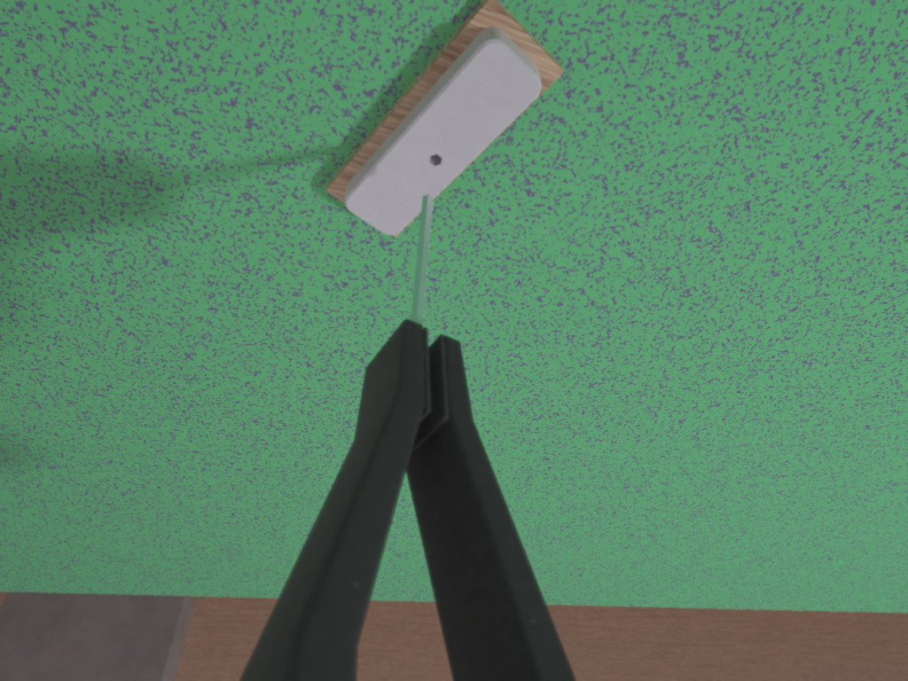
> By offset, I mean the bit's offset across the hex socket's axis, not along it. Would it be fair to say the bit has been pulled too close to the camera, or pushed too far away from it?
pushed
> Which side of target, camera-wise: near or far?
Far.
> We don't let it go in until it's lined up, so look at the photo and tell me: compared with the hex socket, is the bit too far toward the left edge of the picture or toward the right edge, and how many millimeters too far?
Toward the left edge, 2.2 mm
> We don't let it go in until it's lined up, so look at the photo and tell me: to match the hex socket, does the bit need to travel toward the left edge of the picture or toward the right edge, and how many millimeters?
Toward the right edge, 2.2 mm
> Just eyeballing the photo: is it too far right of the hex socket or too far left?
It's too far left.
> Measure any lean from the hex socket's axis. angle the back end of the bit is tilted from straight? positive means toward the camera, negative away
-9°
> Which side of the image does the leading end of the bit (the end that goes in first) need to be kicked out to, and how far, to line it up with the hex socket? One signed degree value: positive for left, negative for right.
2°
